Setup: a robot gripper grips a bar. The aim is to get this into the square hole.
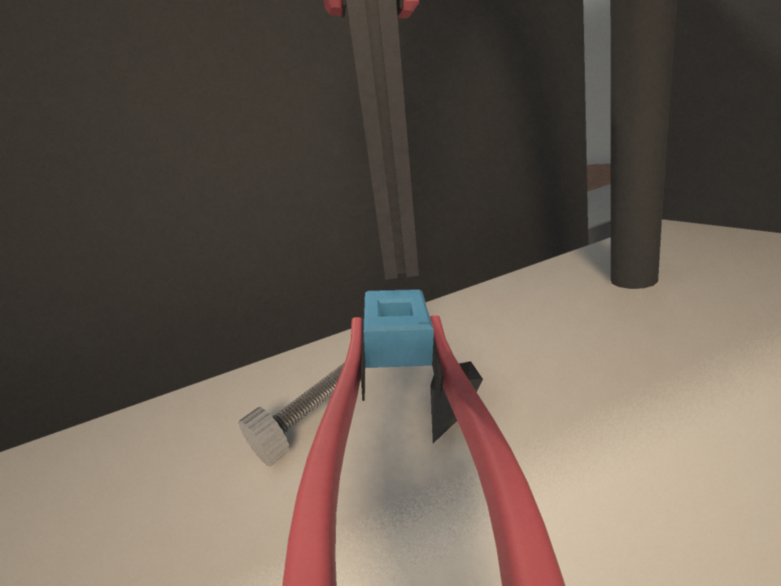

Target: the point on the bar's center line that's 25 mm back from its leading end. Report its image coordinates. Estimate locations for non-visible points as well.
(395, 218)
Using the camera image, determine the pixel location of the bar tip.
(401, 269)
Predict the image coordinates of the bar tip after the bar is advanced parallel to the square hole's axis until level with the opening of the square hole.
(400, 306)
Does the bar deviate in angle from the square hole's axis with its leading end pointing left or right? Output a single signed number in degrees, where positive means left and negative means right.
-6
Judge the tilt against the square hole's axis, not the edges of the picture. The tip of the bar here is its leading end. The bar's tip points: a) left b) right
b
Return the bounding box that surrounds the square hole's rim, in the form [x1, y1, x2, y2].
[380, 299, 414, 314]
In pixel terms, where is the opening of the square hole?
(396, 306)
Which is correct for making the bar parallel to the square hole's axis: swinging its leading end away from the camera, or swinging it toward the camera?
Toward
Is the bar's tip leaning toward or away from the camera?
It's leaning away from the camera.
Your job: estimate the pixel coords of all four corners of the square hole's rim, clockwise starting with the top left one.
(380, 300), (410, 299), (414, 313), (381, 314)
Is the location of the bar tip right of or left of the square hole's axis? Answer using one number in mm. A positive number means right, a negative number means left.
+2.0
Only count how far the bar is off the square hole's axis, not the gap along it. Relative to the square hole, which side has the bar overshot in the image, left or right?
Right
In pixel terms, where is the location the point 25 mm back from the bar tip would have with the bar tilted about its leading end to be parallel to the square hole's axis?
(401, 216)
